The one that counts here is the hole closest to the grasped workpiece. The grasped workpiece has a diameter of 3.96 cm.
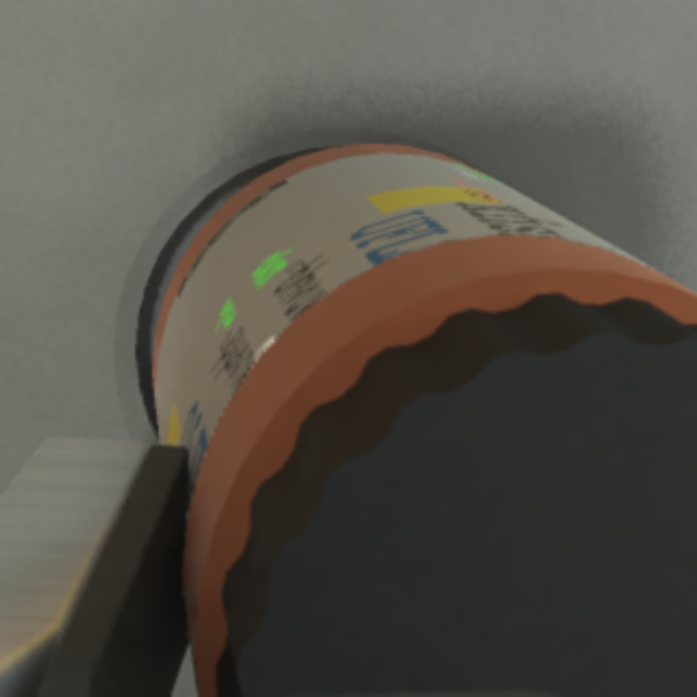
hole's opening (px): [347, 359]
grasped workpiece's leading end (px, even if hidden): [369, 359]
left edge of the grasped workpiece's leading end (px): [176, 335]
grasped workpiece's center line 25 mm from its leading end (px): [411, 420]
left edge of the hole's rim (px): [135, 326]
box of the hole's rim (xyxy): [135, 150, 561, 563]
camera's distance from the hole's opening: 20.6 cm
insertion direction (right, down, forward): [0.06, -0.11, 0.99]
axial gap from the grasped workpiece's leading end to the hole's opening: 11.0 mm
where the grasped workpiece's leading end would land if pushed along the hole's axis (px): [374, 320]
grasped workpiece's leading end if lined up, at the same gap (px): [341, 400]
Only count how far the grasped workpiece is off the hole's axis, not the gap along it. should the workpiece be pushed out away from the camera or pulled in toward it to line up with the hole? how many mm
pushed out away from the camera, 4.3 mm
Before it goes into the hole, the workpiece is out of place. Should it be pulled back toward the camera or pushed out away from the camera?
Pushed out
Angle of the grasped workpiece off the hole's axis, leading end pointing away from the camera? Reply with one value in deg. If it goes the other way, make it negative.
10
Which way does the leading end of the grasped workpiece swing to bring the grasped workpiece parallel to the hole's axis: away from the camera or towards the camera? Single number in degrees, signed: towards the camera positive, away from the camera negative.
10
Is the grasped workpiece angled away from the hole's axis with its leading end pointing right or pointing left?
left
